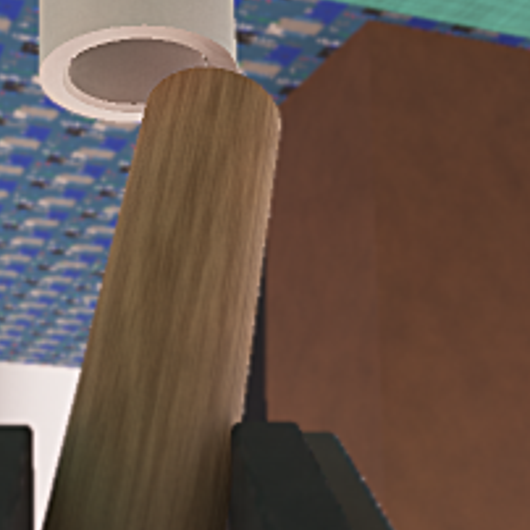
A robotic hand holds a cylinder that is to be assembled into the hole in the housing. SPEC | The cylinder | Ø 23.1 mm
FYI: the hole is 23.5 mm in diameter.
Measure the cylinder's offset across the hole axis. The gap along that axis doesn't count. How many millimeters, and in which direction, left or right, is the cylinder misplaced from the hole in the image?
12.4 mm, right

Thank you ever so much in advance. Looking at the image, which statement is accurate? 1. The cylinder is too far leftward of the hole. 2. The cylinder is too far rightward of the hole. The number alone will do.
2

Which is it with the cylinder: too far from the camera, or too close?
Too far from the camera, 4.8 mm.

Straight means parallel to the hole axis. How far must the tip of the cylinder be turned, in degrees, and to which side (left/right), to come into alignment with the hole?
10 degrees, left

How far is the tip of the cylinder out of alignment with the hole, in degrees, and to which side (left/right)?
10 degrees, right

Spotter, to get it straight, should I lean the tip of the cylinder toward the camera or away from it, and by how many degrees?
Toward the camera, 21°

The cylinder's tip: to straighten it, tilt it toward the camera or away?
Toward, by 21°.
